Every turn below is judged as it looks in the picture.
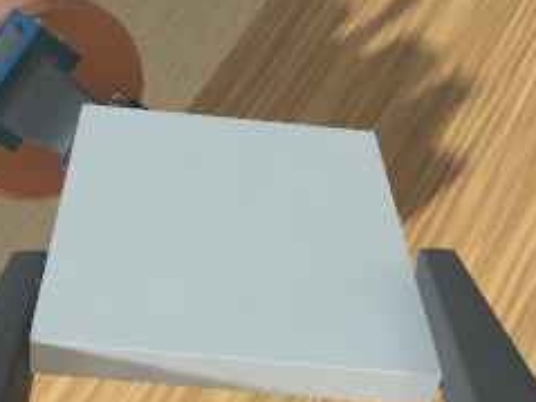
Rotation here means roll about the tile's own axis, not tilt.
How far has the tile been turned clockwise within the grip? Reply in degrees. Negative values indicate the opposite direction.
+7
